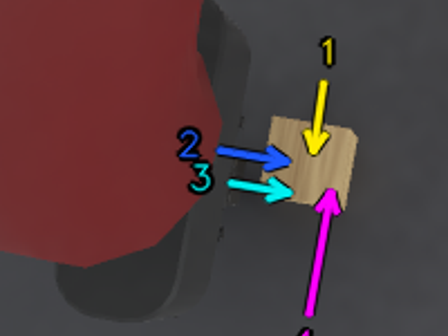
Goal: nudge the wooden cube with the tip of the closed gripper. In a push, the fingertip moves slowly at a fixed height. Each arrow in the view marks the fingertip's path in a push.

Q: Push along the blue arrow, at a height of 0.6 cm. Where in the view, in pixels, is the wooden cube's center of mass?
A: (309, 164)

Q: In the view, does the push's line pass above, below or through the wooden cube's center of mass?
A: Through it

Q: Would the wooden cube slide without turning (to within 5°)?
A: Yes.
